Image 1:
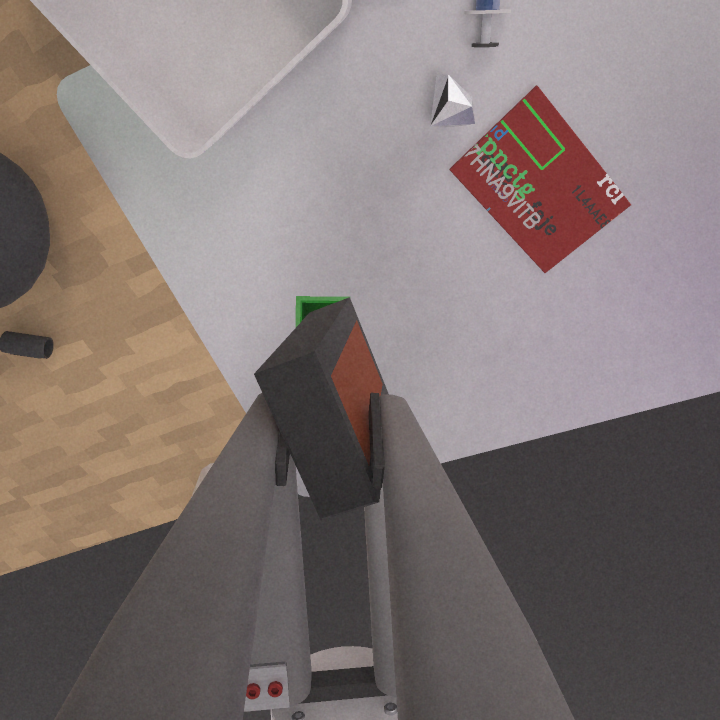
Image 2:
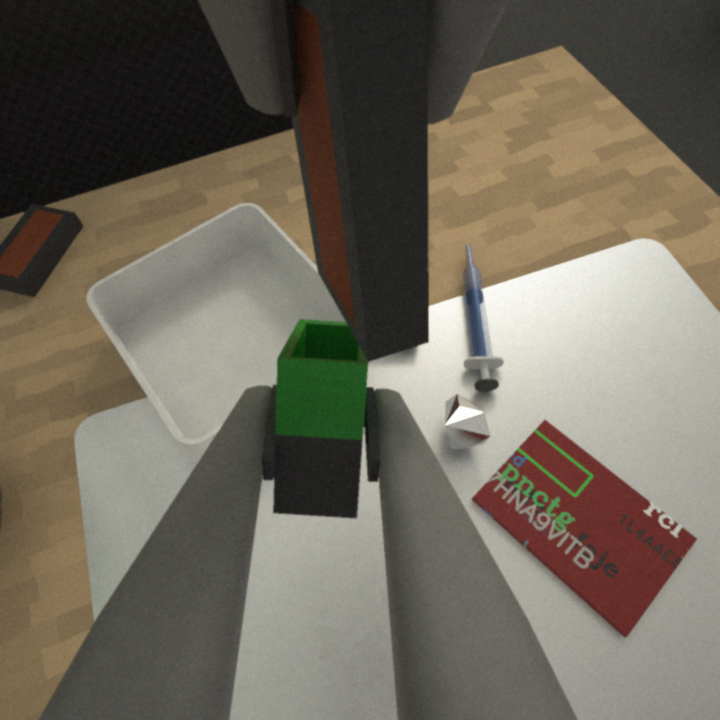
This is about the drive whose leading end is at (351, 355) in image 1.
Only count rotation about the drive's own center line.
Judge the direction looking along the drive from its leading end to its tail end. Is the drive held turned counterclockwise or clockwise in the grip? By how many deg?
clockwise, 24°
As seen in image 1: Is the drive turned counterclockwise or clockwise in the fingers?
counterclockwise
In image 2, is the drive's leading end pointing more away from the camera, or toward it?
away
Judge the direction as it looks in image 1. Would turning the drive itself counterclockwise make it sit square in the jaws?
no
